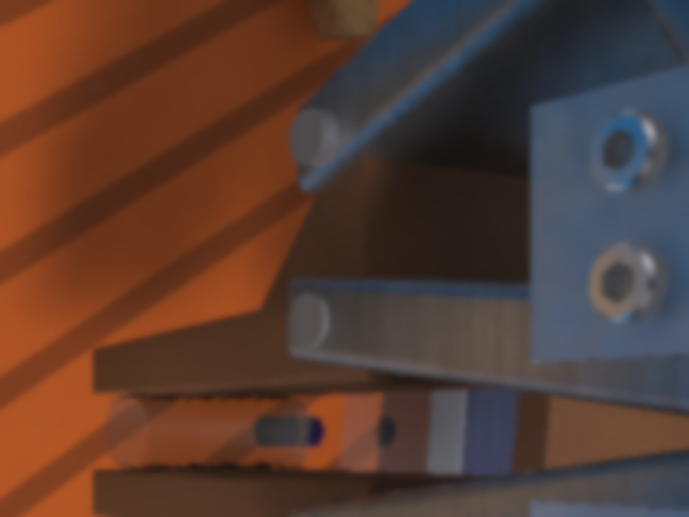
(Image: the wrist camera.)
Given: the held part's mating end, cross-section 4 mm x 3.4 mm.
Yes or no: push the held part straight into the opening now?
Yes. It's lined up and straight, so push it straight in.
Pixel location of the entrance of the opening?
[384, 431]
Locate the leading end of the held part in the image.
[315, 431]
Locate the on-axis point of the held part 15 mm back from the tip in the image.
[211, 431]
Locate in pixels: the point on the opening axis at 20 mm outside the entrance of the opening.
[253, 431]
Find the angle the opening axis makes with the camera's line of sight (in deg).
47
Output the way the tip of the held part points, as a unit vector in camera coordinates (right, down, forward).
[0.86, -0.01, 0.51]
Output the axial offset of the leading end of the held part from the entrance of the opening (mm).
11
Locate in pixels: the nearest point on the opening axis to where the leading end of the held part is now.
[314, 431]
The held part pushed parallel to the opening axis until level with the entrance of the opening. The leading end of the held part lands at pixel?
[384, 431]
